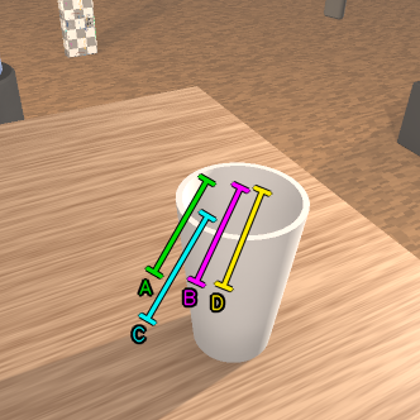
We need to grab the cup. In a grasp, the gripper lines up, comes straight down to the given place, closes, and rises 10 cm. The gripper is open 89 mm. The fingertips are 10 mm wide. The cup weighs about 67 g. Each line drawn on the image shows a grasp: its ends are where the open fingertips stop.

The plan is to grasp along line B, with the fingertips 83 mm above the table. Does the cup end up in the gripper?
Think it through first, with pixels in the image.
Open fingertips: (196, 281) and (240, 187)
Way in: clear.
The fingers overlap it by 24 mm from their tips.
Width at the pads: 67 mm
Once gripped, the pads press on it about 10° from head-on.
Weight: about 67 g
Center of mass: (236, 273), 11 mm horizontally from the middle of where it's gripped
The pads can hold that.
Answer: Yes
